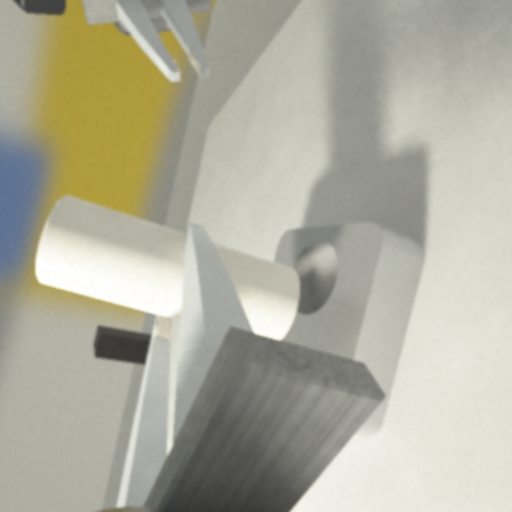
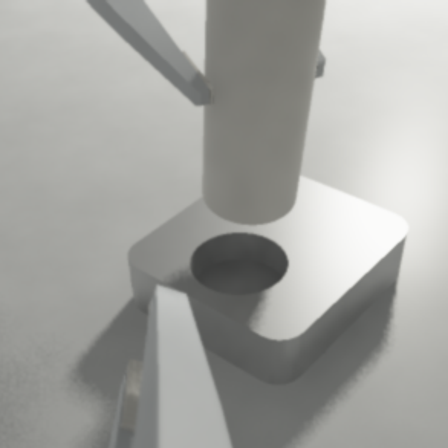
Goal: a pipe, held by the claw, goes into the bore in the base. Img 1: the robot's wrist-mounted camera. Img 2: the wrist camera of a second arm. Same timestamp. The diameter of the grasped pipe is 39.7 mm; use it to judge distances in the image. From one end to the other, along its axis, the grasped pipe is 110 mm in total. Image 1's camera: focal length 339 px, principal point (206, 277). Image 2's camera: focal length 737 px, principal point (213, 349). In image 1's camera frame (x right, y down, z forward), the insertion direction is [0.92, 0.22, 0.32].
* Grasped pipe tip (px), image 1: (278, 305)
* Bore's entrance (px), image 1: (310, 277)
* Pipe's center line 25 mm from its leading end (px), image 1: (232, 291)
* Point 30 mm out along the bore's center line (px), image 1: (263, 264)
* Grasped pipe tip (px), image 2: (249, 192)
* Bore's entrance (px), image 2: (239, 262)
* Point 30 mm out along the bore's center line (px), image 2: (238, 202)
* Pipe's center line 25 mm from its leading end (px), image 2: (253, 142)
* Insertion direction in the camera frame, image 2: [0.03, 0.70, 0.72]
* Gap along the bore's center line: 20.9 mm
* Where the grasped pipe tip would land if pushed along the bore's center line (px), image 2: (249, 233)
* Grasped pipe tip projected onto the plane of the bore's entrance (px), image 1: (312, 313)
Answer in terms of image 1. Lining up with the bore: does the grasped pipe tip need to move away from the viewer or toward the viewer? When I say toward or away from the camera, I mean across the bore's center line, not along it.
Away
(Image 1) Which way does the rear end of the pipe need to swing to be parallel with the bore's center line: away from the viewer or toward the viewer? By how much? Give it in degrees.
Toward, 6.7 degrees
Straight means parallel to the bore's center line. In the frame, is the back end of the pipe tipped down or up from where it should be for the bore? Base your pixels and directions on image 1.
up
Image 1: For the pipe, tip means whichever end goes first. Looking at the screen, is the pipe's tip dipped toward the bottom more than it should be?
Yes
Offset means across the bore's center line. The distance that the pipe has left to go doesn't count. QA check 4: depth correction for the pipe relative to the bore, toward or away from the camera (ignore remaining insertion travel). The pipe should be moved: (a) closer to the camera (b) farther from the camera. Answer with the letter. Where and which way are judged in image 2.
a
